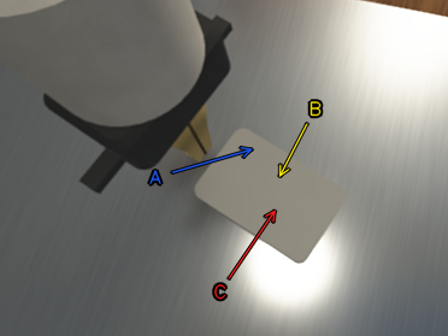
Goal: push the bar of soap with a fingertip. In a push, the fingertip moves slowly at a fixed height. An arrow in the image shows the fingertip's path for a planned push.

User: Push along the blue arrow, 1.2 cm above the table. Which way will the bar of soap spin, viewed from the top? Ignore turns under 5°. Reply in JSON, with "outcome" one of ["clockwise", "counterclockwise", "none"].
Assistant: {"outcome": "clockwise"}
